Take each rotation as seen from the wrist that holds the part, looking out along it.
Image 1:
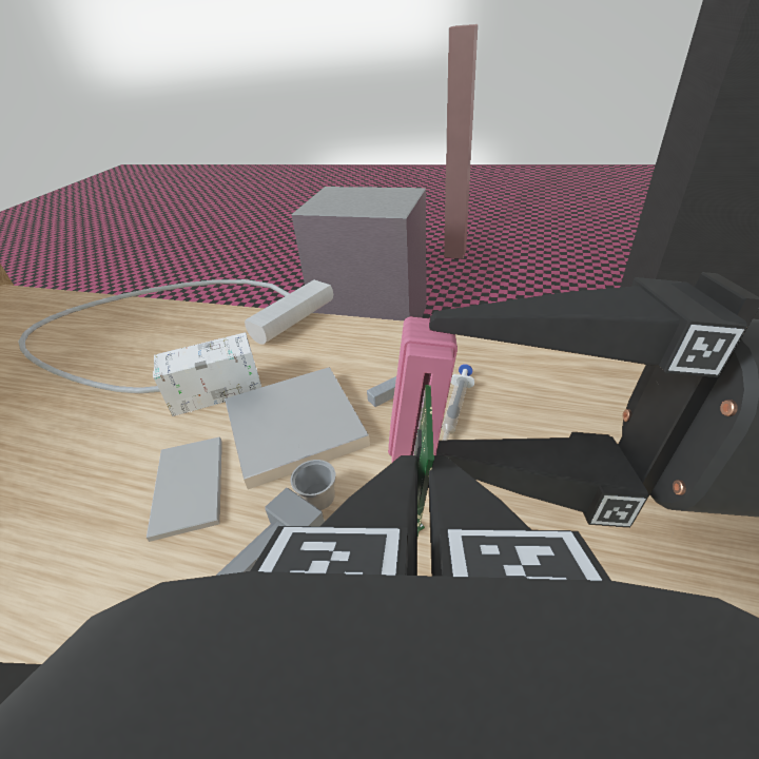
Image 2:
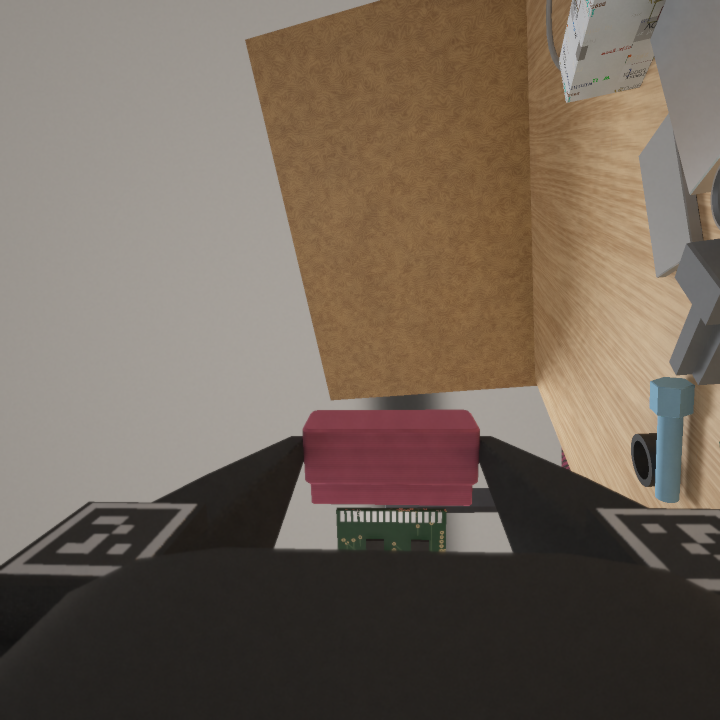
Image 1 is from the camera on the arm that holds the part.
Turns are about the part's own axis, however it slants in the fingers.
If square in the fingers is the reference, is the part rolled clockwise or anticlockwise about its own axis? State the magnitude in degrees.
9° clockwise
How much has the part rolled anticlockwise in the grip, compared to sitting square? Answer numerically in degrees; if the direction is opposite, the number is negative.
-9
